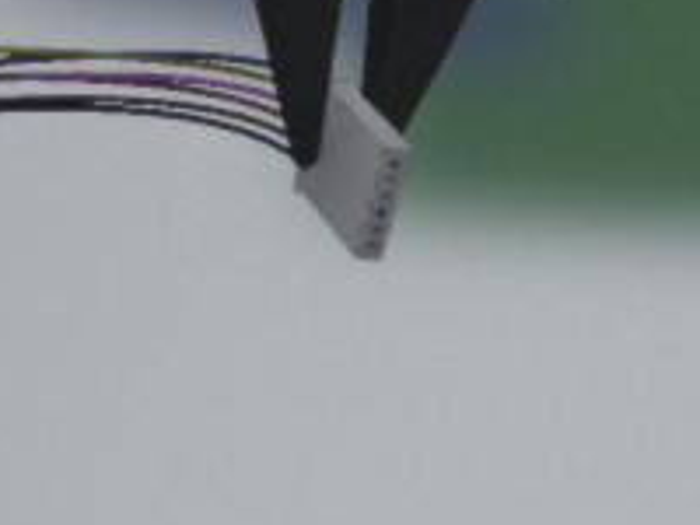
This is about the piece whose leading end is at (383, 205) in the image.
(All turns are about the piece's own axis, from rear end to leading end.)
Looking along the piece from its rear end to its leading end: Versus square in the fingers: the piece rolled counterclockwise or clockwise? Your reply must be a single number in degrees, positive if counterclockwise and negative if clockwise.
-7
